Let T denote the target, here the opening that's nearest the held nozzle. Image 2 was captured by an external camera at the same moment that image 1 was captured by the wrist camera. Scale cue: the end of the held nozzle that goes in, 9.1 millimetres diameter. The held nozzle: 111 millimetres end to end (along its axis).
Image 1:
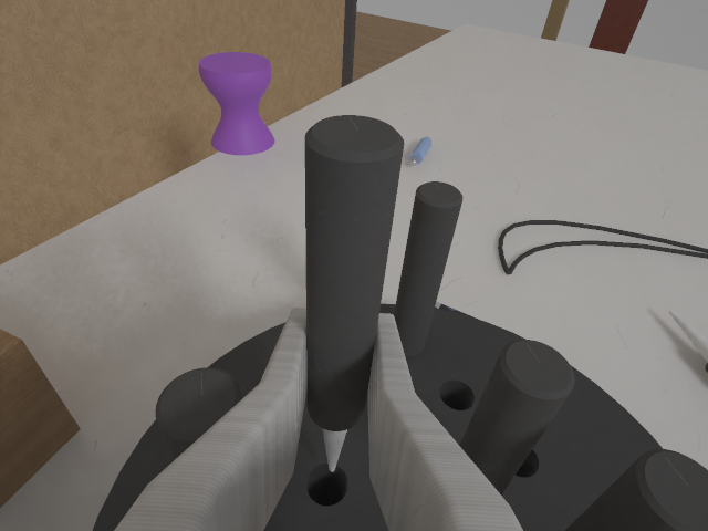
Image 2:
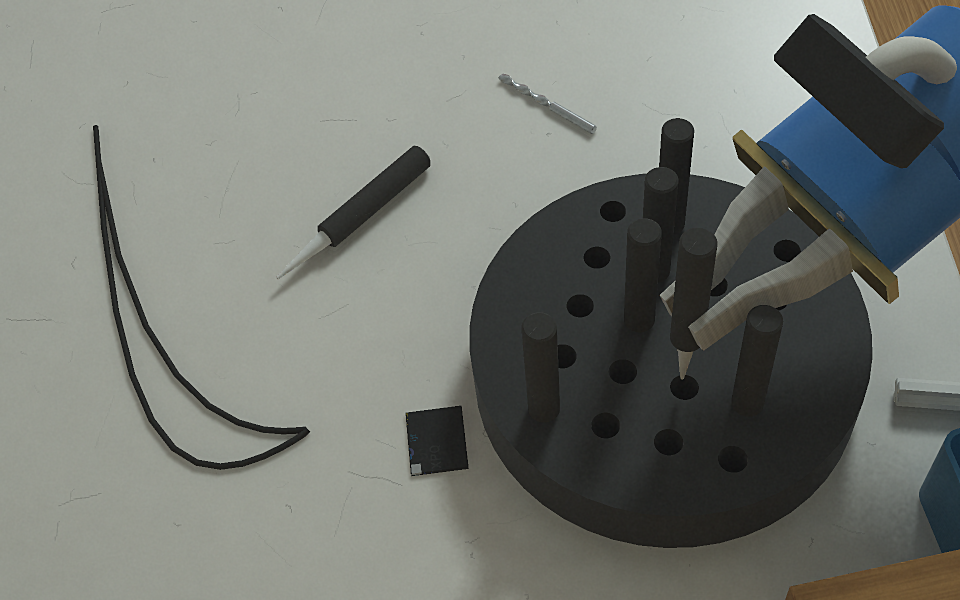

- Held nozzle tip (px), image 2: (682, 377)
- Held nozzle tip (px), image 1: (332, 468)
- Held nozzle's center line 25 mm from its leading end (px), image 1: (334, 427)
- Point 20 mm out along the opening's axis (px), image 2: (687, 366)
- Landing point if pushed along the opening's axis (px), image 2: (681, 386)
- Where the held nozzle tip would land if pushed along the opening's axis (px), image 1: (331, 480)
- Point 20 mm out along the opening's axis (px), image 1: (328, 454)
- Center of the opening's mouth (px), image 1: (327, 483)
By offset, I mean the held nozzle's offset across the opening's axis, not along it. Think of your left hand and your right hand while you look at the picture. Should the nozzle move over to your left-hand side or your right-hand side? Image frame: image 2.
It should move over to the right-hand side.
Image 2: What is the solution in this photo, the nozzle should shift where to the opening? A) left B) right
B
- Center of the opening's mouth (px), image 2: (684, 387)
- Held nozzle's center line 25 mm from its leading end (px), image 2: (685, 350)
